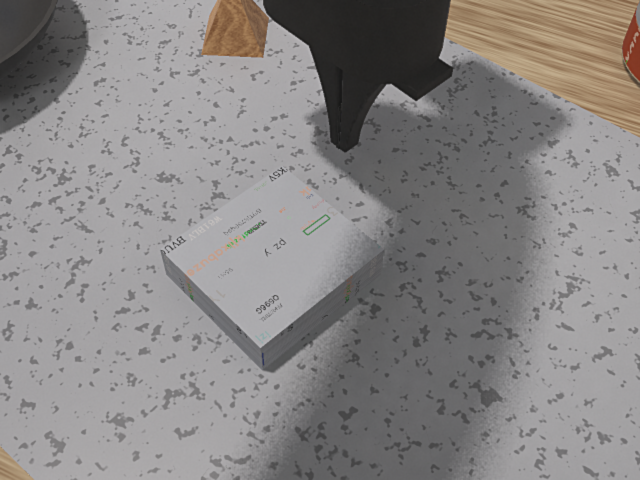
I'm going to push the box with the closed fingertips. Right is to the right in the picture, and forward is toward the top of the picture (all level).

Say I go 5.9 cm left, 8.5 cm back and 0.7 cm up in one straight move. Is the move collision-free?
No.
